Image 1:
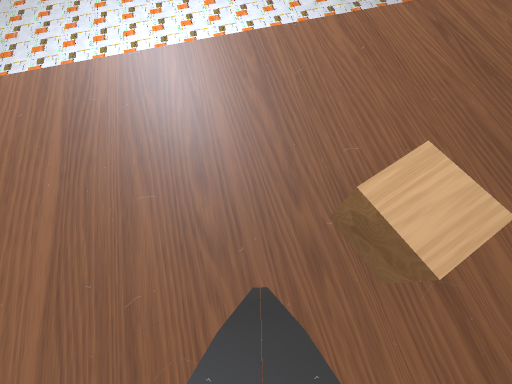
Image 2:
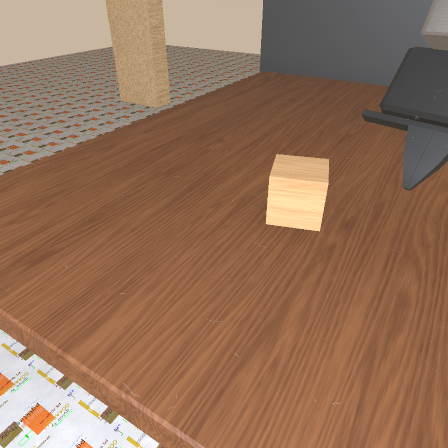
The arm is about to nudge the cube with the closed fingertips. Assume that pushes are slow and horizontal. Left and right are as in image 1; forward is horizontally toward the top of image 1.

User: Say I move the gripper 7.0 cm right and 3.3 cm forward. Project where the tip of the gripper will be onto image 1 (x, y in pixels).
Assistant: (404, 216)

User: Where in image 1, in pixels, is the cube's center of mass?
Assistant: (403, 217)

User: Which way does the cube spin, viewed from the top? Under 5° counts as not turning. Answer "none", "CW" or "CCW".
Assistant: none

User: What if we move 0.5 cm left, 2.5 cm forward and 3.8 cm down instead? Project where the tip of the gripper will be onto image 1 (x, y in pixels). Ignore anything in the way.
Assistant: (252, 247)

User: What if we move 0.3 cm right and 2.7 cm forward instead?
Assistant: (266, 229)

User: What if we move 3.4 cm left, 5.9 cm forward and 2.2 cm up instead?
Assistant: (182, 146)

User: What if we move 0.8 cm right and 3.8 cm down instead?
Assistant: (274, 290)

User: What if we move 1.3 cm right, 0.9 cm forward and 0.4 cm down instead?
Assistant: (288, 269)

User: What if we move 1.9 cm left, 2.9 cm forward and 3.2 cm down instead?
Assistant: (228, 238)

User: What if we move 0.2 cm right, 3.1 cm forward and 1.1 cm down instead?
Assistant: (264, 227)

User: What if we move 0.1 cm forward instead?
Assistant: (260, 288)
